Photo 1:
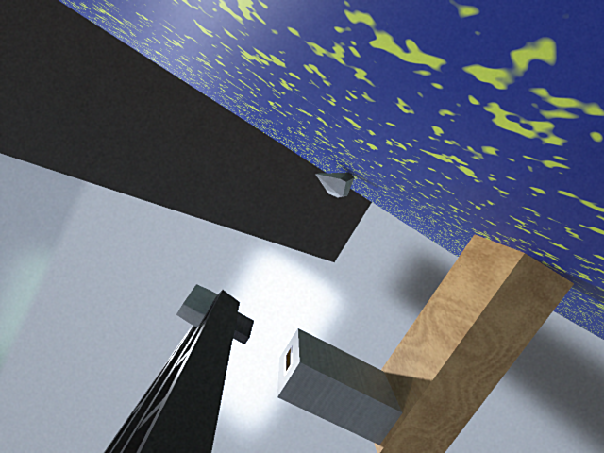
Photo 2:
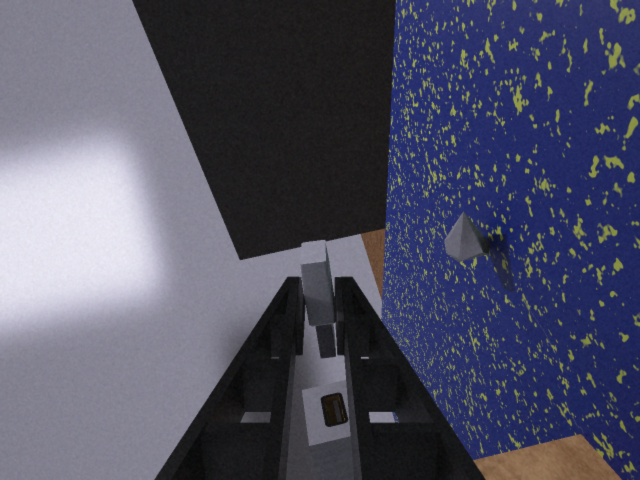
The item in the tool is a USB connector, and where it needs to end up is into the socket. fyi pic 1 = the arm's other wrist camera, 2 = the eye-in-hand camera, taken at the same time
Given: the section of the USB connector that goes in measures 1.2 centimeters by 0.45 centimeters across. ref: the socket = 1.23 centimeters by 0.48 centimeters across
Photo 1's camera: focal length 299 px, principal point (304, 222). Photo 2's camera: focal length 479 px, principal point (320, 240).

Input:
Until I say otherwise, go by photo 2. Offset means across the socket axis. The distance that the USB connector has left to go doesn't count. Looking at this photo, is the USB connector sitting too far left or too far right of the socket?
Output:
It's sitting too far right.
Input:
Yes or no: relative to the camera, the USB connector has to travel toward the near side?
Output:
Yes
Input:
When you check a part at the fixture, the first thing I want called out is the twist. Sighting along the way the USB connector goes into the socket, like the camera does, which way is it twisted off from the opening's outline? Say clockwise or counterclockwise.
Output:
clockwise
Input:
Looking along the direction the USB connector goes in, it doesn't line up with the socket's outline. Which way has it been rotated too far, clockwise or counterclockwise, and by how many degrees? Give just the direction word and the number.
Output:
clockwise 7
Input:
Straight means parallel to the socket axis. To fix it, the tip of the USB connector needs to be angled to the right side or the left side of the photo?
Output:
It needs to be angled to the right side.
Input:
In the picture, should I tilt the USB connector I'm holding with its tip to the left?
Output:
No
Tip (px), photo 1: (250, 332)
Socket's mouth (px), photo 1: (288, 359)
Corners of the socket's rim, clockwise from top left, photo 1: (291, 346), (291, 364), (285, 373), (285, 355)
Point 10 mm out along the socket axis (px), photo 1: (268, 349)
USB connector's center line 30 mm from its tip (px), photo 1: (188, 299)
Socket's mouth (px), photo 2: (333, 409)
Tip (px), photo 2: (328, 346)
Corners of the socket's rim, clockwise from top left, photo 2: (323, 398), (338, 394), (344, 420), (328, 424)
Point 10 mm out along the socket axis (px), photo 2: (328, 382)
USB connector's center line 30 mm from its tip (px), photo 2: (313, 253)
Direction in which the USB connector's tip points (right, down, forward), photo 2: [0.14, 0.92, 0.35]
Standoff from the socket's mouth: 20.6 mm
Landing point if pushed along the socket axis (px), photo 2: (340, 402)
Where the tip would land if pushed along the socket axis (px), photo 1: (291, 352)
